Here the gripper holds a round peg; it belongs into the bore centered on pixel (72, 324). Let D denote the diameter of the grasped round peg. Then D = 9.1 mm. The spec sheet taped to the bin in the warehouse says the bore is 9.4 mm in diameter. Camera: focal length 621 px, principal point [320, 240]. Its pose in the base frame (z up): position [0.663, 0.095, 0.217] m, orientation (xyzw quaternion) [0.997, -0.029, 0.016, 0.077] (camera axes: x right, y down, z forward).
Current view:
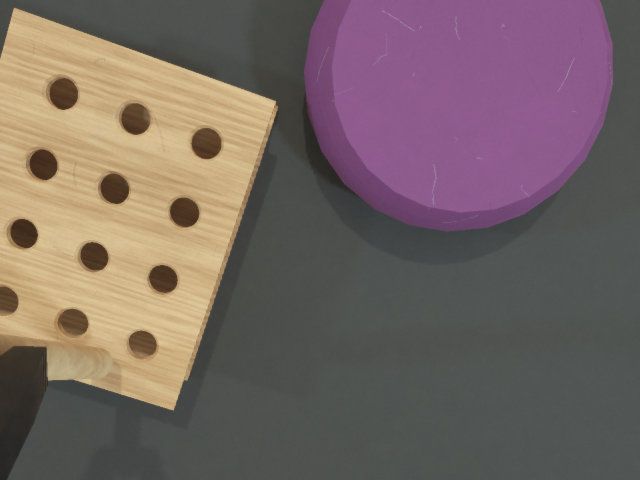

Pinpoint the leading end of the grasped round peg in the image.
[96, 363]

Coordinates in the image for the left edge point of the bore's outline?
[56, 324]

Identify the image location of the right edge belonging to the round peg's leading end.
[112, 362]

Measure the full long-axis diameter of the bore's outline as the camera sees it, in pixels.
31

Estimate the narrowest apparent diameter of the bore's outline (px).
29

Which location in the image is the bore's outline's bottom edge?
[73, 338]

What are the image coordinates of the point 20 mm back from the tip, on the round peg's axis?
[74, 361]

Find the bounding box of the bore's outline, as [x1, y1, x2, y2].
[56, 309, 87, 338]

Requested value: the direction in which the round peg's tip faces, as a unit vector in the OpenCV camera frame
[-0.06, 0.21, 0.98]

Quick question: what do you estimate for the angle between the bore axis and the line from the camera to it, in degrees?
25

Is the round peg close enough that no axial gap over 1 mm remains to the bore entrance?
No

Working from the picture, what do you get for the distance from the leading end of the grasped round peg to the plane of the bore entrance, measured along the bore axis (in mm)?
11

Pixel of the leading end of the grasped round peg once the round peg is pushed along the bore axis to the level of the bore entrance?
[107, 350]

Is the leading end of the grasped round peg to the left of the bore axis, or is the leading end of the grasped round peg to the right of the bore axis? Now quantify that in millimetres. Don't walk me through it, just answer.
10 mm right

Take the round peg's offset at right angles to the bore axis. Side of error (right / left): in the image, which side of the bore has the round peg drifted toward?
Right

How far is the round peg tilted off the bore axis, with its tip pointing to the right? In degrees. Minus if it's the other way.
-1

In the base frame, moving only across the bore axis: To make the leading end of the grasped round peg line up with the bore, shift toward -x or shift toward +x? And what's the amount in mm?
10 mm -x

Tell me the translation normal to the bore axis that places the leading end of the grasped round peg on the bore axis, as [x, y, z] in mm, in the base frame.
[-10.0, 9.3, 0.0]

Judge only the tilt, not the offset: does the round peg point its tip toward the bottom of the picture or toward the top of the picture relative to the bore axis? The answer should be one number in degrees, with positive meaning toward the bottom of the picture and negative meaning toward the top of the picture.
21

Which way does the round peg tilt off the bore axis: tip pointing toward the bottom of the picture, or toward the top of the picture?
Down

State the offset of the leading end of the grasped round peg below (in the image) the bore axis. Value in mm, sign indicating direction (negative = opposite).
9

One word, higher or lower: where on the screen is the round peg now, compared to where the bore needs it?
lower

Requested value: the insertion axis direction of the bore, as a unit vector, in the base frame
[0.00, 0.00, -1.00]

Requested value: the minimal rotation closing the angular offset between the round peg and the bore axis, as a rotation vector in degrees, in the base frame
[21, -2, 0]
